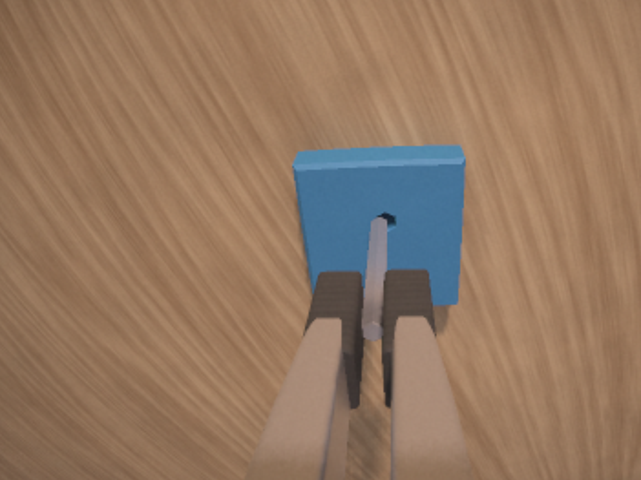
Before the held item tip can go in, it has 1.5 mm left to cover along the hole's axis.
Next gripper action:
Tilt the held item's rear end 5° away from the camera, pivoting on its tip. Move the held item 2 mm right. Then slide it straight in.
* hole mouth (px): (385,222)
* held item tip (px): (379,224)
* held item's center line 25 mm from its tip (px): (377,261)
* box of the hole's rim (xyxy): [376, 213, 395, 230]
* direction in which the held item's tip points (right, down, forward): [0.01, -0.52, 0.86]
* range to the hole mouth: 16.1 cm
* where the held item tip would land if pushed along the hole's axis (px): (379,222)
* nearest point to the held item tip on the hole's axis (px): (385,224)
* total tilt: 5°
